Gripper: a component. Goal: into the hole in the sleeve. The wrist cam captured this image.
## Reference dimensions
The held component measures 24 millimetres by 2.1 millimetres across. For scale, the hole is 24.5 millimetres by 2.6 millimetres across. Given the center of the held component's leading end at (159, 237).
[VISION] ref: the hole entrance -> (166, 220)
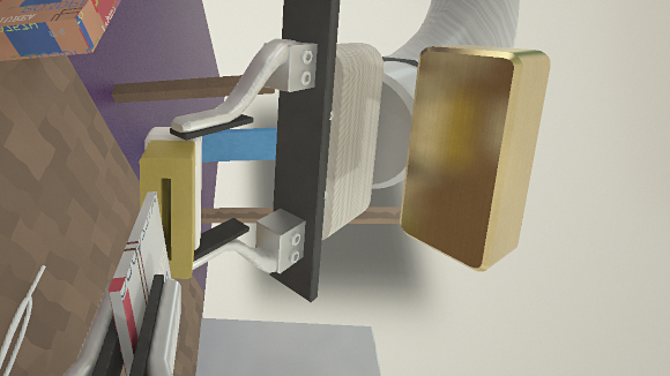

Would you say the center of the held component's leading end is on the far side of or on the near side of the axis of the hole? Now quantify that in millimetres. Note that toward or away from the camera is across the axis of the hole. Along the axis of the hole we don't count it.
2.5 mm to the near side

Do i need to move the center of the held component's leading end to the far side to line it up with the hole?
yes

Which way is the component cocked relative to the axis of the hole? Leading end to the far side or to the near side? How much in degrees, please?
0°

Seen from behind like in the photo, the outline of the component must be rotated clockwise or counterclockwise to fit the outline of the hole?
clockwise

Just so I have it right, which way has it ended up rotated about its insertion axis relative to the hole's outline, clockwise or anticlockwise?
Anticlockwise

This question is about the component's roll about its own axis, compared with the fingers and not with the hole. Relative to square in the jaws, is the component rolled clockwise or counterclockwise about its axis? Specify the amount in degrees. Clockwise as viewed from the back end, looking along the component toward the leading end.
9° counterclockwise
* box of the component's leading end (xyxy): [147, 190, 171, 281]
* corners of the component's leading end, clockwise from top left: (147, 191), (156, 190), (171, 280), (163, 281)
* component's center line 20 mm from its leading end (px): (143, 299)
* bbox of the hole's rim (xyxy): [161, 178, 171, 260]
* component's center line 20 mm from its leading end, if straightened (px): (143, 299)
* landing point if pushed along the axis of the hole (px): (166, 211)
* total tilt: 0°
